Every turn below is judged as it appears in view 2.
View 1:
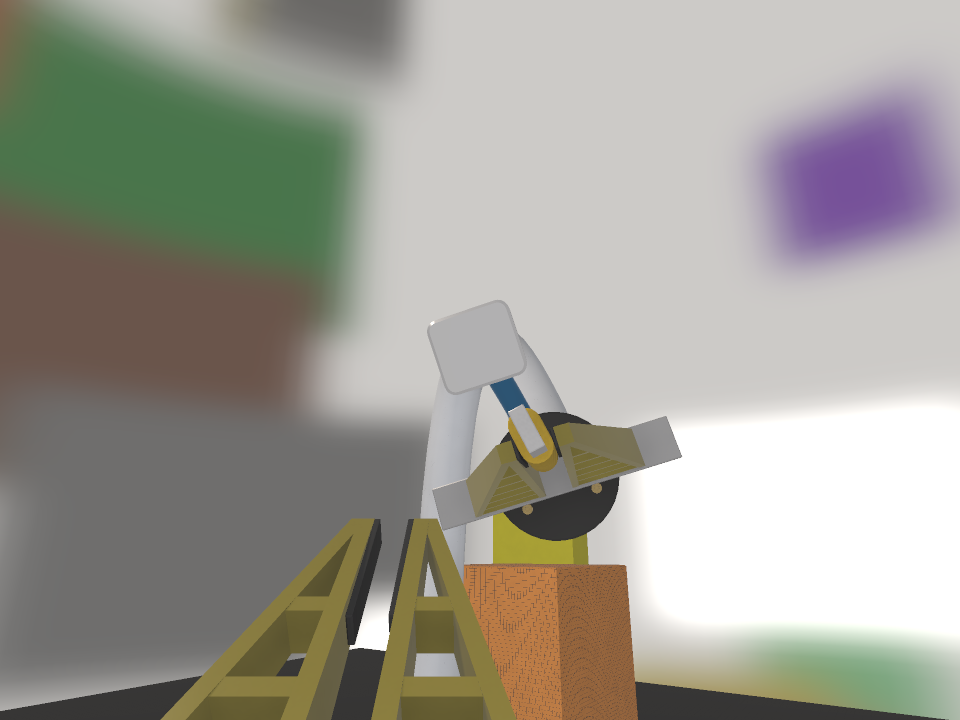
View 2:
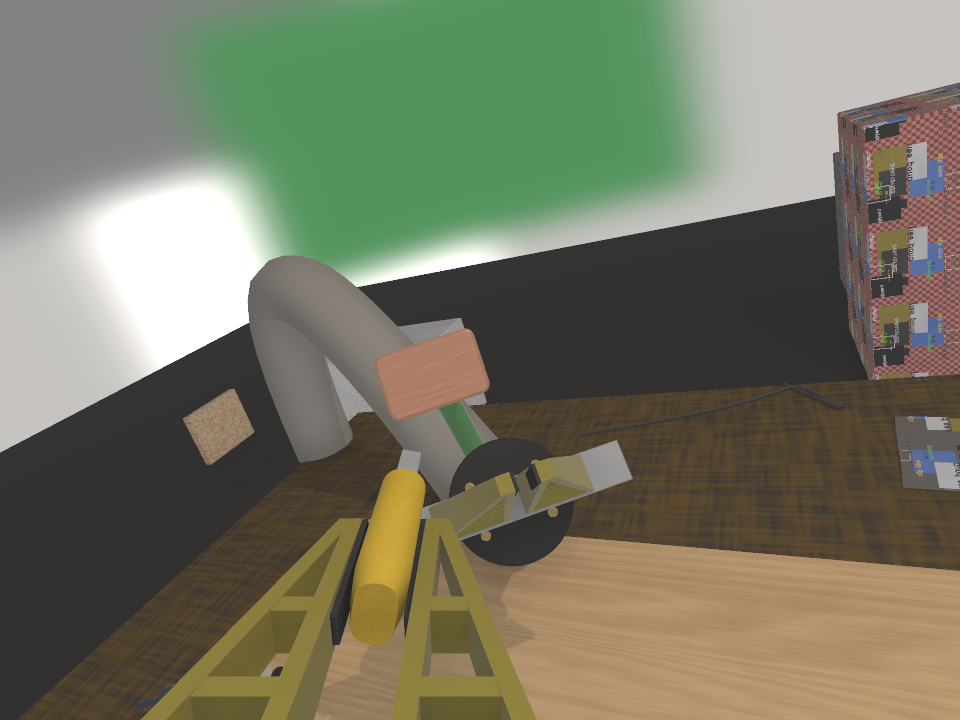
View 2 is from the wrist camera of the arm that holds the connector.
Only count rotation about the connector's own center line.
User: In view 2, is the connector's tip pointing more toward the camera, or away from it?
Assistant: away
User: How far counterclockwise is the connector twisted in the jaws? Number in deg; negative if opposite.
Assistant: -11
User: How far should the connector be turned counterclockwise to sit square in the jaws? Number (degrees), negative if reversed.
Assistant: 11
